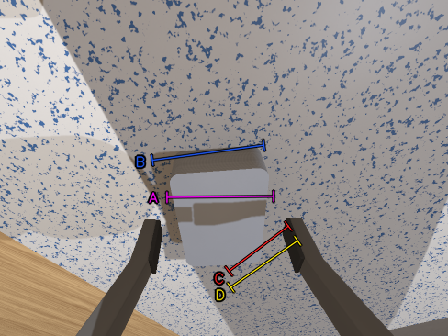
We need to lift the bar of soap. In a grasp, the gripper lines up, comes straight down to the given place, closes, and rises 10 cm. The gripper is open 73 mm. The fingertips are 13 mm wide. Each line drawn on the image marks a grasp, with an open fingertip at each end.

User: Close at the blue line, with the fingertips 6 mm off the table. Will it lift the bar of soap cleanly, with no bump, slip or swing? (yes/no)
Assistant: no
